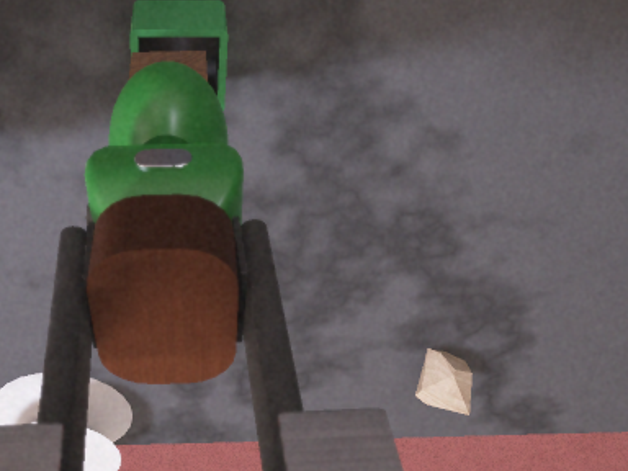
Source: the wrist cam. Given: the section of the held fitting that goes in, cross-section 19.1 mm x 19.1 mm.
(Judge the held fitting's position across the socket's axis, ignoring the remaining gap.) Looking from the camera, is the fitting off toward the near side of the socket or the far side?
Near side
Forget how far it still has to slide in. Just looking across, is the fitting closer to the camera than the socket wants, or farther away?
closer
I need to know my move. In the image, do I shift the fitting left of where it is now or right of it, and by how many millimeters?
Right of it, 2 mm
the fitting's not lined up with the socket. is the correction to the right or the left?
to the right
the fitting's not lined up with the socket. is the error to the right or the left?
to the left
